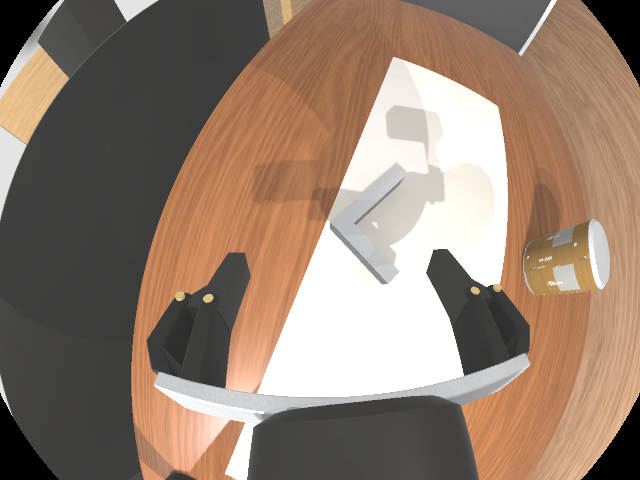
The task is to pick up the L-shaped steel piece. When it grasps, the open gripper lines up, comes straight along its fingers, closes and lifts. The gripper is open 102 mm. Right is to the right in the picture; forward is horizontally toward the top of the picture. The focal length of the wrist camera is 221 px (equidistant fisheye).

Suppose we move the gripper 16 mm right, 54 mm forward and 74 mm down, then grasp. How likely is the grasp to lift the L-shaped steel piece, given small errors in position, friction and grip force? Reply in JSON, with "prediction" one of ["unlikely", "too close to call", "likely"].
{"prediction": "too close to call"}
